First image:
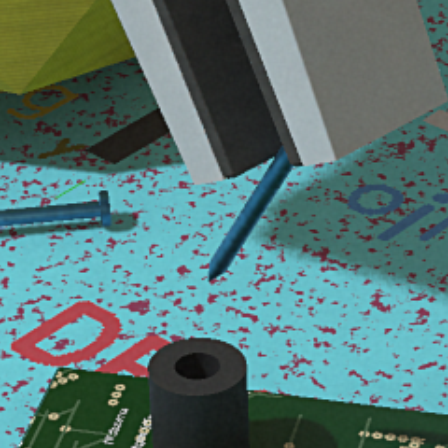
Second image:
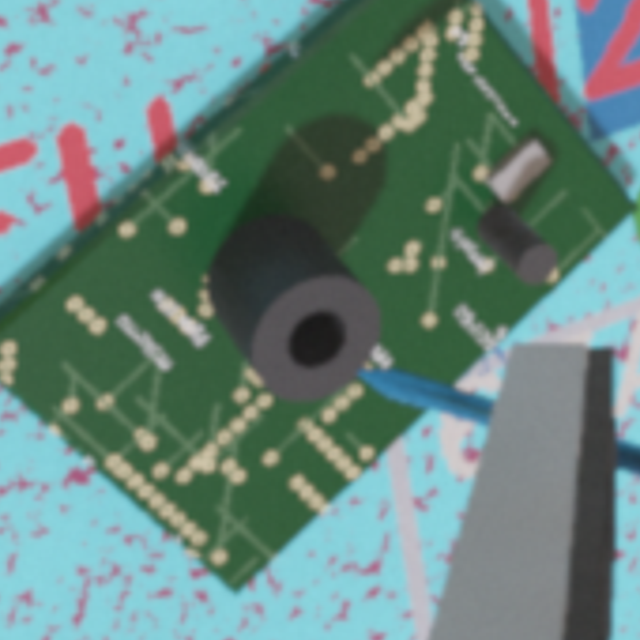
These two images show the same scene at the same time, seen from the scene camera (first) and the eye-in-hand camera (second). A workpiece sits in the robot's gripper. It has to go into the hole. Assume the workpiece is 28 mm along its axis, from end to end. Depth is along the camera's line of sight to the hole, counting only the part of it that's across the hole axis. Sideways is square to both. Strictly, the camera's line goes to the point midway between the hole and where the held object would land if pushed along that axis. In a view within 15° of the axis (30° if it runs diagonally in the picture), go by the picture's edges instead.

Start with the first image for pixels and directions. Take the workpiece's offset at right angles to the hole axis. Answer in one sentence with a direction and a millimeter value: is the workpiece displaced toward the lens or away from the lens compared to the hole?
It is displaced 1.5 mm away from the lens.

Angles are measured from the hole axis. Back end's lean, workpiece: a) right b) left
a

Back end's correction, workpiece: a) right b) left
b

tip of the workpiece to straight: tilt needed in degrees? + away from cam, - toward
-24.4°

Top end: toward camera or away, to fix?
away

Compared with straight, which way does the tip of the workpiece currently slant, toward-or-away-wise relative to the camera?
Away from the camera

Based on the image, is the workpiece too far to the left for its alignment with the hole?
No

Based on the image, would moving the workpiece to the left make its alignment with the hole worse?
No
